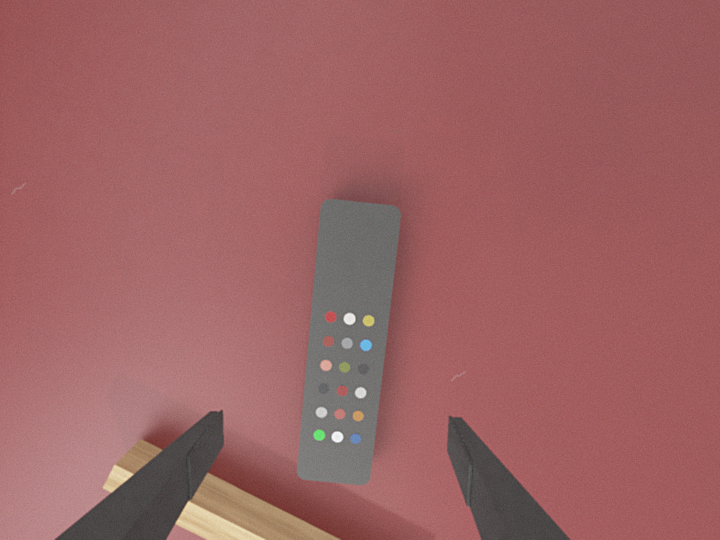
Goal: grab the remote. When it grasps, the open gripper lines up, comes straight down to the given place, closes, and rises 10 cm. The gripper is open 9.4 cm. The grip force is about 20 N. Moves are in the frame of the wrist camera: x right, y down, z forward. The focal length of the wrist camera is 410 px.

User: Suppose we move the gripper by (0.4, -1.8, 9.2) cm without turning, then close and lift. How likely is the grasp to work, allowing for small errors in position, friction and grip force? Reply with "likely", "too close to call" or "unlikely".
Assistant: too close to call
